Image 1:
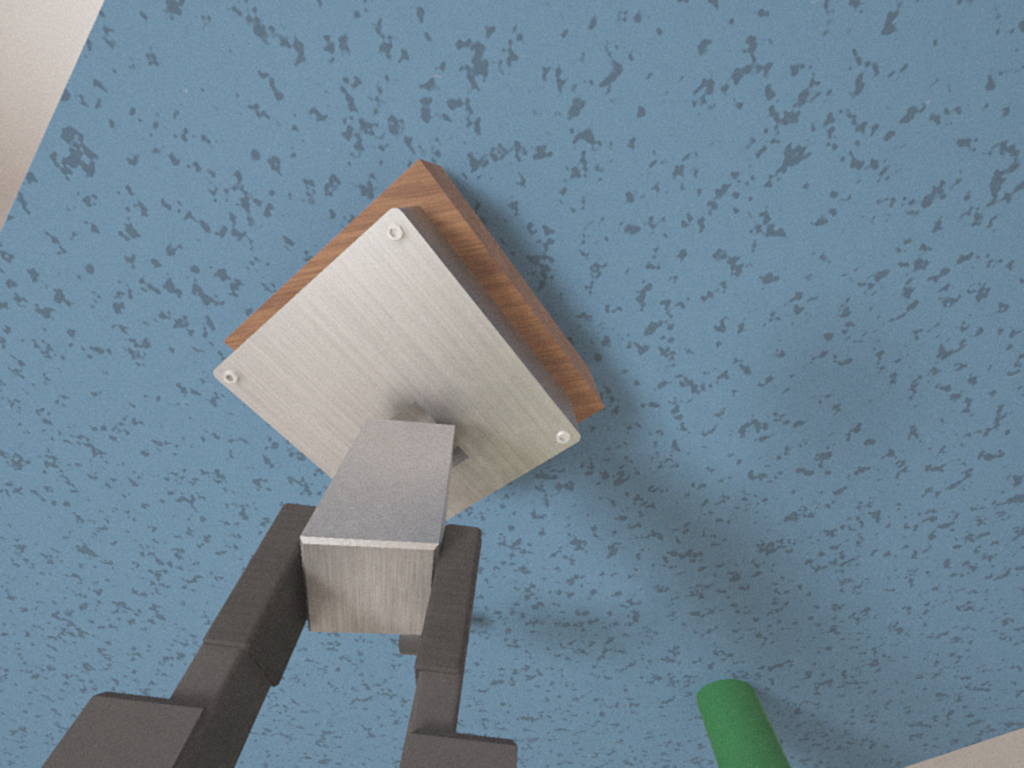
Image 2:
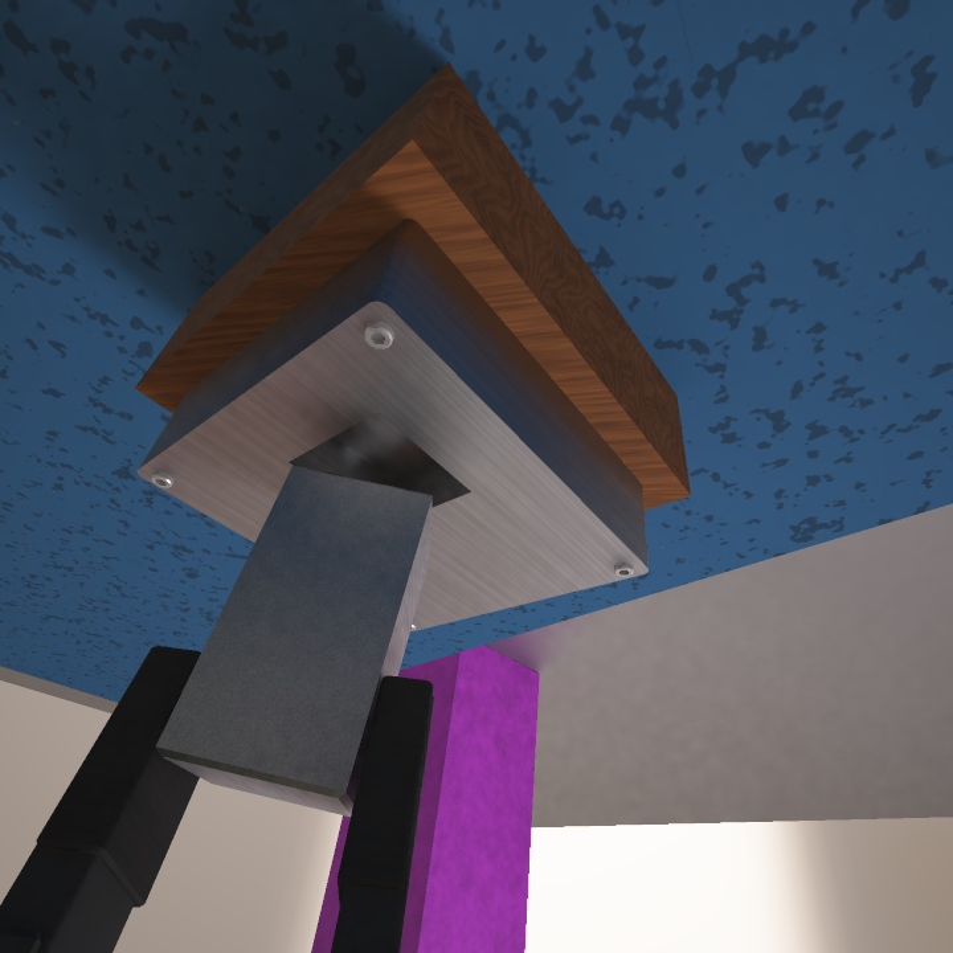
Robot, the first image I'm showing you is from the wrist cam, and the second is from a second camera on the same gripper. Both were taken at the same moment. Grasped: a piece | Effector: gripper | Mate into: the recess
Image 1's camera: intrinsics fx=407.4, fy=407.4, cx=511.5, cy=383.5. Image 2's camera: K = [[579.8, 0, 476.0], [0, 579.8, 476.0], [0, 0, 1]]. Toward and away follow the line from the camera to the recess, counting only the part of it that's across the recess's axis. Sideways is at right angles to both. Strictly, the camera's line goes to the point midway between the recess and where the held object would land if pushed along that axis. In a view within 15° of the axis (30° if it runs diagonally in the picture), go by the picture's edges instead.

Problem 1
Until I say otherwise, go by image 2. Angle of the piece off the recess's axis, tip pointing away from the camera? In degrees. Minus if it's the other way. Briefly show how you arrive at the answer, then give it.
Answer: Tip at (367, 515)
50 mm back along its center line: (284, 744)
If it were straight, that would be at (301, 745)
The difference has a component of 3.9 px away from the camera
At about 1.27 px/mm, that's 3.9 / 1.27 = 3.1 mm
Its rear end leans asin(3.1 / 50) = 4° that way, so its tip points toward the camera
Answer: -4
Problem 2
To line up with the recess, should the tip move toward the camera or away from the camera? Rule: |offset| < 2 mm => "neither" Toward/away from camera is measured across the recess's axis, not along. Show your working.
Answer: Image 2: tip at (367, 515), recess at (380, 477)
Image 1: tip at (410, 456), recess at (413, 450)
Let g be the gap along the axis, d the offset away from image 2's camera, and s the offset to the right in image 2
s ≈ -0.3 mm
In image 2 it looks 9.3 mm out along the axis: 0.8 g + 0.6 d = 9.3
In image 1 it looks 2.5 mm out along the axis: 0.6 g - 0.79 d + 0.07 s = 2.5
Solving: g = 8.9 mm, d = 3.6 mm
Answer: toward
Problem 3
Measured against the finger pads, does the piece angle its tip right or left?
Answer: right
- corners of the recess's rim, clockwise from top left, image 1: (356, 443), (415, 401), (469, 457), (411, 494)
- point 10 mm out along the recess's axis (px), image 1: (406, 466)
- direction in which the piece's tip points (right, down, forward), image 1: [-0.06, -0.39, 0.92]
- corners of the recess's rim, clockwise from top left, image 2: (288, 462), (377, 411), (471, 491), (381, 527)
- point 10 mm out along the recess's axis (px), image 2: (370, 511)
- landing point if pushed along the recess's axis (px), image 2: (376, 485)
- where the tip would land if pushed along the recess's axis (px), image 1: (416, 443)
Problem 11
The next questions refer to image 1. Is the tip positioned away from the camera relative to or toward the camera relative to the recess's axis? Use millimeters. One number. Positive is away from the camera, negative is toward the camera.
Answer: -3.6
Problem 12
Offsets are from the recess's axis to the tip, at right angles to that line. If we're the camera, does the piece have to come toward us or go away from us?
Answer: away from us
